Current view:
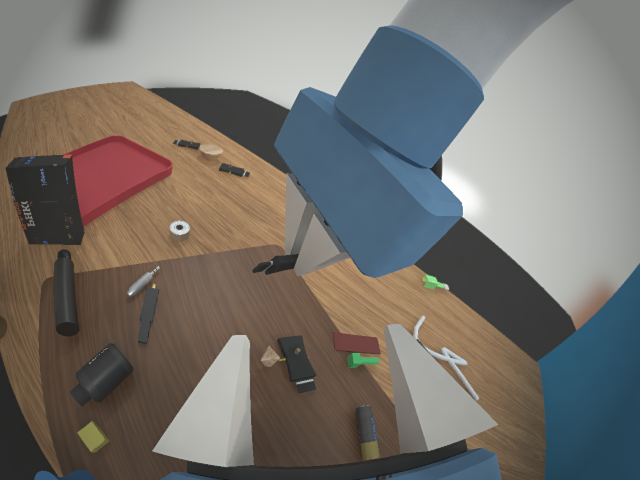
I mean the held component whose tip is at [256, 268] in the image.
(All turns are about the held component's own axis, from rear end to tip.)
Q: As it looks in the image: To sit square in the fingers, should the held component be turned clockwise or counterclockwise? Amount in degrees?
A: Counterclockwise, 15°
